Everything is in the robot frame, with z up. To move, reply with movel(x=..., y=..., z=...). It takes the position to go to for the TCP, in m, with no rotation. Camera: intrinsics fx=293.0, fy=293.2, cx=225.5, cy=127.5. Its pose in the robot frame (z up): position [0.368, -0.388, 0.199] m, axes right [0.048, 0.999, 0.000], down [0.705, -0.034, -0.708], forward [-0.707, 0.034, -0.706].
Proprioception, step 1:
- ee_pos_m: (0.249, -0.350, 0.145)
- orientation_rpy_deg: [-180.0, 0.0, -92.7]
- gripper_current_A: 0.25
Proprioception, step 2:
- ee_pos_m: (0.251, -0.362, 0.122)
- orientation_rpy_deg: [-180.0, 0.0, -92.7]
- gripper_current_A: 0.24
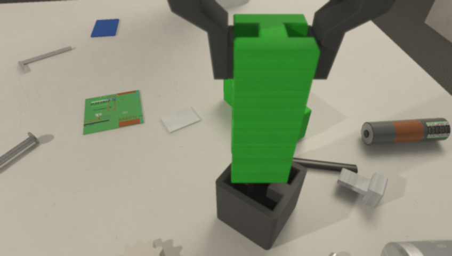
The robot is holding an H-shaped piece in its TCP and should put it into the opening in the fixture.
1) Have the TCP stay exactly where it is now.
movel(x=0.251, y=-0.362, z=0.122)
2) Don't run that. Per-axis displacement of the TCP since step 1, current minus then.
(0.002, -0.012, -0.023)
